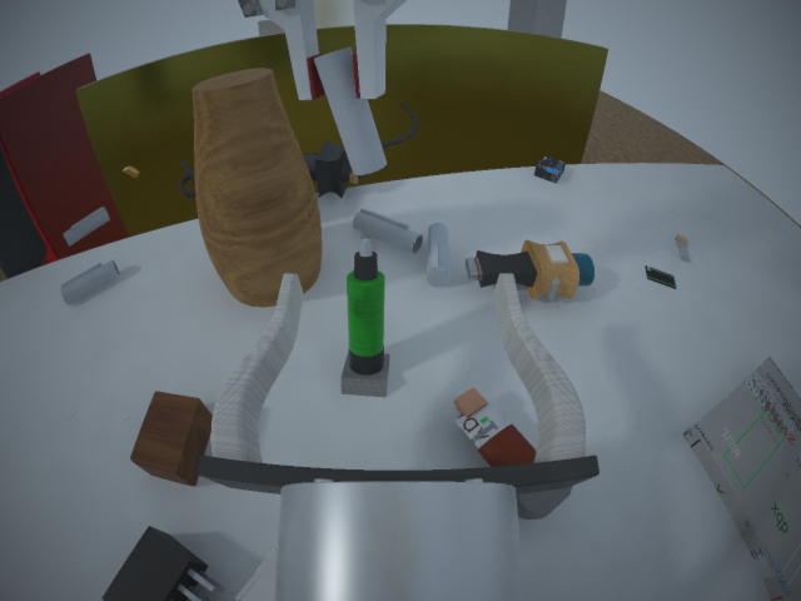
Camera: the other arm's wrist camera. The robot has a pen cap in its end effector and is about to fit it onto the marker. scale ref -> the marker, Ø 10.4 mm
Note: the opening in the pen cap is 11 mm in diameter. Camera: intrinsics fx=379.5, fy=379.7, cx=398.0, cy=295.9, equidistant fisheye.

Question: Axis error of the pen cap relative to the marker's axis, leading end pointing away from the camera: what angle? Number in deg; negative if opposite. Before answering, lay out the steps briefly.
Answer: If it were straight, the pen cap would be seen about 82° from end-on
It's seen about 73° from end-on
Its back end leans 82 - 73 = 9° toward the camera, so its leading end points away from the camera
So: +9
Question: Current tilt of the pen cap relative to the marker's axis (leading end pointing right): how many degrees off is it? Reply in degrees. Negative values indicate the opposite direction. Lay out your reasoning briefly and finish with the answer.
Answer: Leading end at [370, 168]
30 mm back along its center line: [346, 97]
If it were straight, that would be at [371, 93]
The difference has a component of 24.6 px left
At about 2.67 px/mm, that's 24.6 / 2.67 = 9.2 mm
Its back end leans asin(9.2 / 30) = 18° that way, so its leading end points right
So: +18
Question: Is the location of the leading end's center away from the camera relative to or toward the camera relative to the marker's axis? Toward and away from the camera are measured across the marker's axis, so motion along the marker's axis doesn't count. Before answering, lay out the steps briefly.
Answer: Leading end at [370, 168], marker at [365, 239]
Gap along the axis ≈ 28.4 mm
Pushed straight on, it lands at [369, 235]
Its miss has a component of 4.2 px away from the camera
Scale that way ≈ 0.77 px/mm
Offset = 4.2 / 0.77 = 5.5 mm
So: away
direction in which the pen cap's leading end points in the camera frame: [0.26, 0.76, 0.60]
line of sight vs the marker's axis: 71°
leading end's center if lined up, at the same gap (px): [366, 170]
